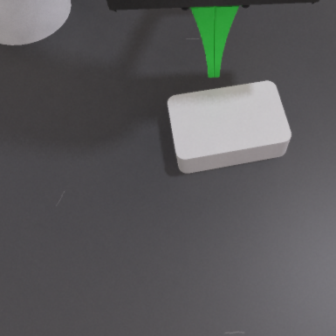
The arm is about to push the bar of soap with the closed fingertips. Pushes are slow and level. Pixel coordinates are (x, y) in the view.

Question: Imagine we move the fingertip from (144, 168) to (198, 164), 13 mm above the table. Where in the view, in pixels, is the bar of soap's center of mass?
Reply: (227, 126)

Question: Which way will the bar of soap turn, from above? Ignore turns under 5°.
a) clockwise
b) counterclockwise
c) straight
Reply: b
